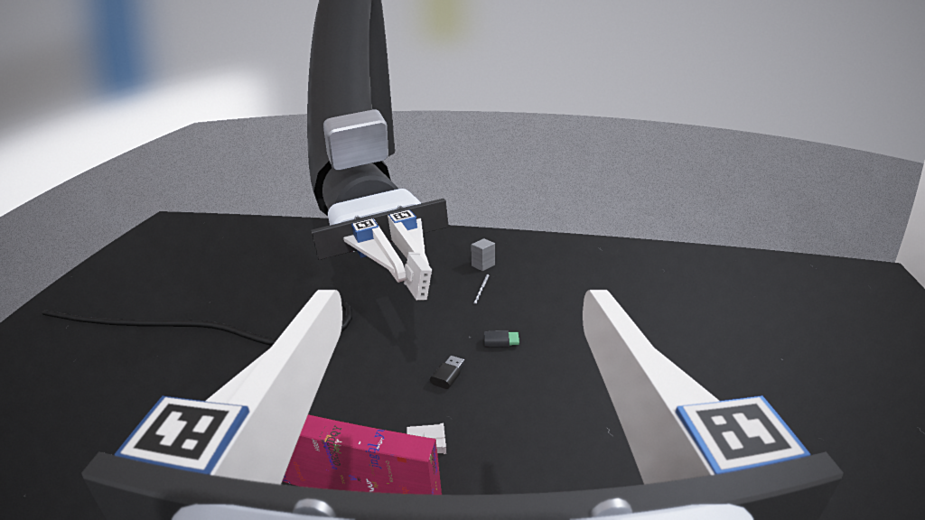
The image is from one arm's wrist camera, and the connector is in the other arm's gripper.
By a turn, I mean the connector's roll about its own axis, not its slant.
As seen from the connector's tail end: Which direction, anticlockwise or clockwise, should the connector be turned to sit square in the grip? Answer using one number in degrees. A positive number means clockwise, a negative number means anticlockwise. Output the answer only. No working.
17
